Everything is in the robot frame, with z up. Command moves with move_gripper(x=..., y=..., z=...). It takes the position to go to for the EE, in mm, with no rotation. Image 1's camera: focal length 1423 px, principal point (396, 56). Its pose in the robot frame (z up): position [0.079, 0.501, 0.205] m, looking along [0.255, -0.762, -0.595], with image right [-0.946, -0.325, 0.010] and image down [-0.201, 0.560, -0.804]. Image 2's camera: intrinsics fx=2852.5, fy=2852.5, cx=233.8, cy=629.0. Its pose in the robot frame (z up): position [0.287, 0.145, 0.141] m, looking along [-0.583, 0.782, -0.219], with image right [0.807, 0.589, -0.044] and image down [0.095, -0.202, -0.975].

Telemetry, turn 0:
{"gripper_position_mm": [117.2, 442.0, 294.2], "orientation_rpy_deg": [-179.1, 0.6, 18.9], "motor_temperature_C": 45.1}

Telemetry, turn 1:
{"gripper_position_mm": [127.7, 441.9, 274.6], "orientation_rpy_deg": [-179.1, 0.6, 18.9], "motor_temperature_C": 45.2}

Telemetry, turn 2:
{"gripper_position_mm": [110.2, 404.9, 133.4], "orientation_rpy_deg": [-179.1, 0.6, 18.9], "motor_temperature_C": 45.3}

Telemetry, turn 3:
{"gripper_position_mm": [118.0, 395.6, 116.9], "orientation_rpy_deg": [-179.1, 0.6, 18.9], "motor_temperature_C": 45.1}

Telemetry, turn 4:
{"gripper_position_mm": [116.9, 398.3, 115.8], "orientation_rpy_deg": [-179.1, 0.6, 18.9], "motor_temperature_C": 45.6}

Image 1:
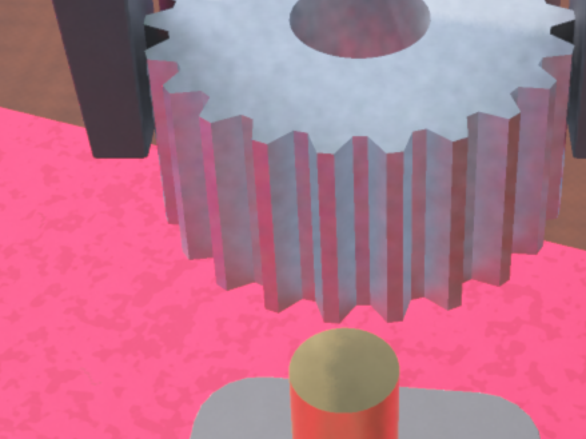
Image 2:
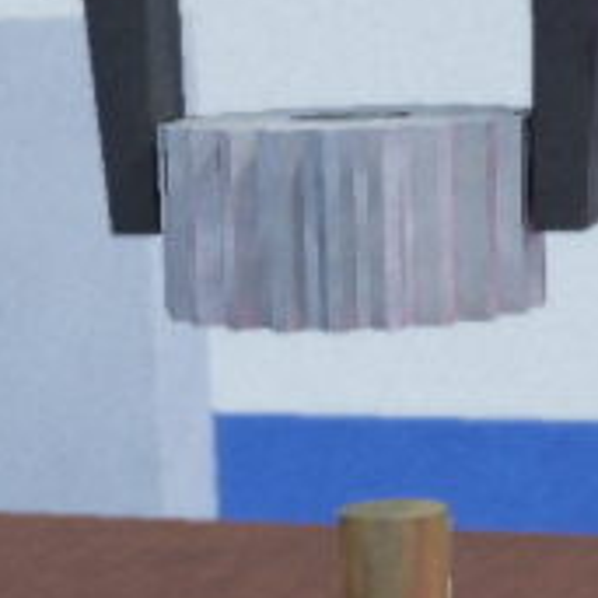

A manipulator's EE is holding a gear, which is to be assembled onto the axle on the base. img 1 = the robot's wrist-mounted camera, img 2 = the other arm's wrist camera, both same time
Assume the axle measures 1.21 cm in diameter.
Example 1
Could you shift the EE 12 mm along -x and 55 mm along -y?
move_gripper(x=104.9, y=343.3, z=115.8)
